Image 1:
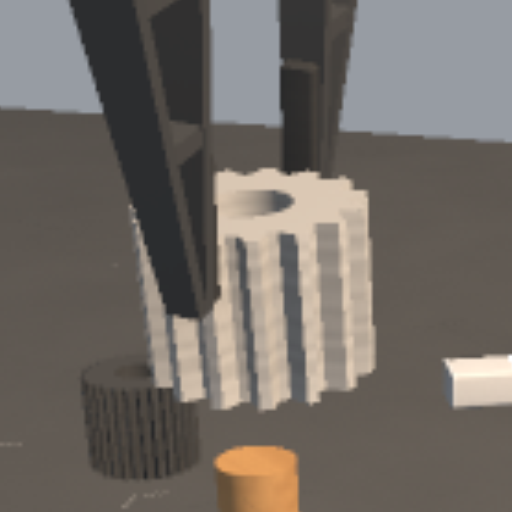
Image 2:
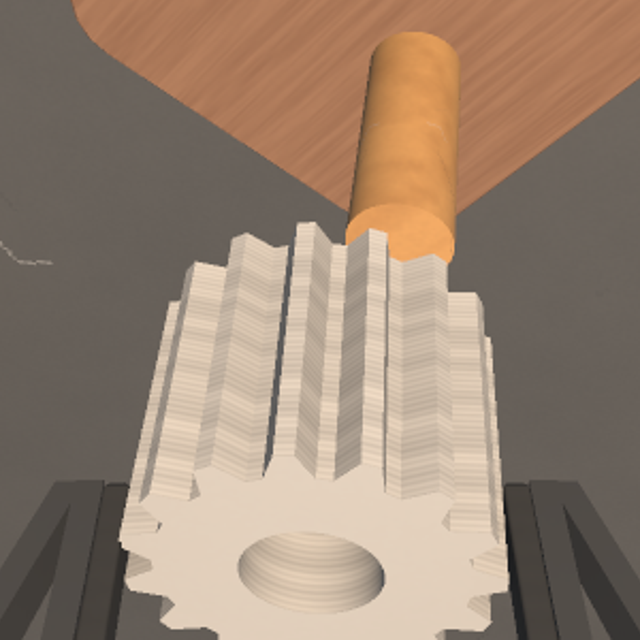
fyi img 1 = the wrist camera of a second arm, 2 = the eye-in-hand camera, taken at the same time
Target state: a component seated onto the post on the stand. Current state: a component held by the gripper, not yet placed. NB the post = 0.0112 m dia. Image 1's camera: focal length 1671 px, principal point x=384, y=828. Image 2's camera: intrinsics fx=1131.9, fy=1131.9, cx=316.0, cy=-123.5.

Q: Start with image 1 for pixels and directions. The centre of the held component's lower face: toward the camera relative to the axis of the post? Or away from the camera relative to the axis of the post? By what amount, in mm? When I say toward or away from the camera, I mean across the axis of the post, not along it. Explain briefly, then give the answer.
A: Image 1: leading end at x=262, y=365, post at x=255, y=460
Image 2: leading end at x=327, y=336, post at x=399, y=243
Let g be the gap along the axis, d the offset away from image 1's camera, and s the offset to the right in image 1
s ≈ 1.8 mm
In image 1 it looks 12.6 mm out along the axis: 0.93 g + 0.36 d = 12.6
In image 2 it looks -5.9 mm across the axis (right is positive): -0.89 d - 0.45 s = -5.9
Solving: g = 11.3 mm, d = 5.7 mm
Final answer: away, 5.7 mm
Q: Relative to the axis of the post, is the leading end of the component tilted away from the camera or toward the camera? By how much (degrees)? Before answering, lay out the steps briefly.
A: Leading end at x=262, y=365
20 mm back along its center line: x=250, y=215
If it were straight, that would be at x=253, y=213
The difference has a component of 2.3 px toward the camera
At about 1.92 px/mm, that's 2.3 / 1.92 = 1.2 mm
Its rear end leans asin(1.2 / 20) = 3° that way, so its leading end points away from the camera
Final answer: away, 3°
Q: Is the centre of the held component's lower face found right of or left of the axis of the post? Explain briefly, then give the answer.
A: Leading end at x=262, y=365, post at x=255, y=460
Gap along the axis ≈ 11.3 mm
Pushed straight on, it lands at x=267, y=444
Its miss has a component of 12.9 px right
Scale that way ≈ 7.28 px/mm
Offset = 12.9 / 7.28 = 1.8 mm
Final answer: right
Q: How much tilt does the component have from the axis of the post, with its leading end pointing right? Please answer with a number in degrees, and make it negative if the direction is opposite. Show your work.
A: Leading end at x=262, y=365
20 mm back along its center line: x=250, y=215
If it were straight, that would be at x=253, y=213
The difference has a component of 4.0 px left
At about 7.81 px/mm, that's 4.0 / 7.81 = 0.5 mm
Its rear end leans asin(0.5 / 20) = 1° that way, so its leading end points right
Final answer: 1
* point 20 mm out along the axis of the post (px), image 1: x=246, y=314
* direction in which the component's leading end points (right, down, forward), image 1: [0.04, 0.79, 0.61]
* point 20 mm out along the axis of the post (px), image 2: x=383, y=423
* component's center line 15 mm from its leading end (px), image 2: x=316, y=491
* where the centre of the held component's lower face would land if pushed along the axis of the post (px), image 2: x=341, y=242
